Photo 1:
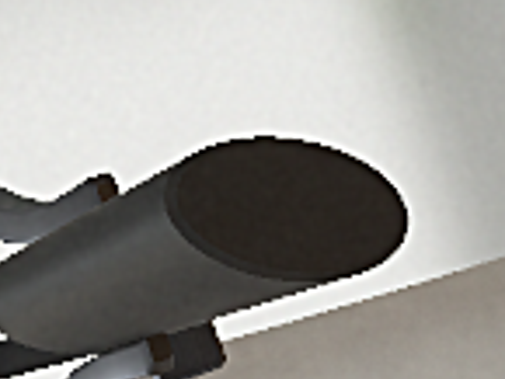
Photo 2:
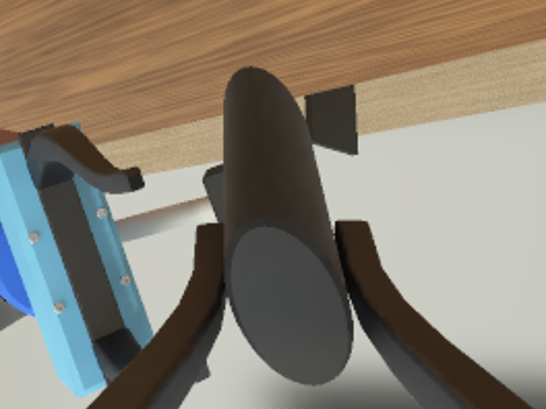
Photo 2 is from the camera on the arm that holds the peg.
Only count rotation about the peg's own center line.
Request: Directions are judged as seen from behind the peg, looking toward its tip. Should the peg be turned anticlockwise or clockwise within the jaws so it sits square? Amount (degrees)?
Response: Clockwise, 18°

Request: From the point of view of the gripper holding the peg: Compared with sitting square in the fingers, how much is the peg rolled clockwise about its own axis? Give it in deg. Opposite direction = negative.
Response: -18

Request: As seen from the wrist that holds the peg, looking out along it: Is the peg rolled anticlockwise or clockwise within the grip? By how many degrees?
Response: Anticlockwise, 18°
